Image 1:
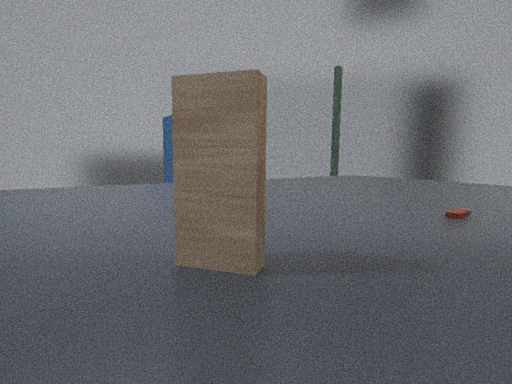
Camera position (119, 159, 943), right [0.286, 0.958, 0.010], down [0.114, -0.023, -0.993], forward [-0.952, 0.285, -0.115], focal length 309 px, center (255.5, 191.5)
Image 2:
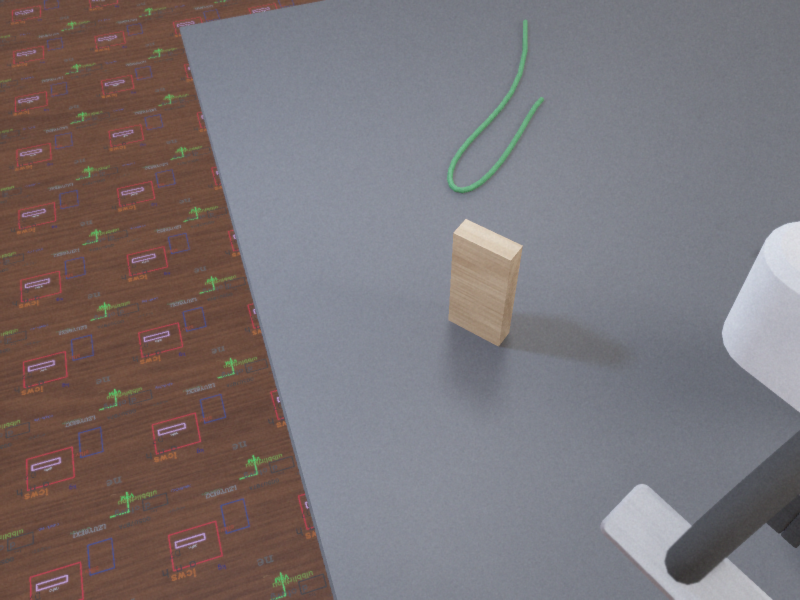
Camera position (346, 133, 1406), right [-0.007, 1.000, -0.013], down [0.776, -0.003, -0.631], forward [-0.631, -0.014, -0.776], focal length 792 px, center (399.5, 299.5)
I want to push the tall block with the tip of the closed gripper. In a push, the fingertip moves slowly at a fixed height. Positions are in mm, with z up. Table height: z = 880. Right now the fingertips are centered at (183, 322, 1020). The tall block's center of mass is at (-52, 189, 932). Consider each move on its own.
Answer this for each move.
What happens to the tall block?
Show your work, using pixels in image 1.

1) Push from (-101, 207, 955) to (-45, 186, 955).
Center of mass: (219, 174)
Path: (233, 138) to (215, 132)
The push is 75 mm up, and the edge of the base is 9 mm past the center of mass.
Tipping takes table friction over about 0.1, and most tables have more.
Answer: It starts to tip over.

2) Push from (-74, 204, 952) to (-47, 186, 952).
Center of mass: (219, 174)
Path: (237, 141) to (215, 138)
The push is 72 mm up, and the edge of the base is 9 mm past the center of mass.
Tipping takes table friction over about 0.1, and most tables have more.
Answer: It starts to tip over.
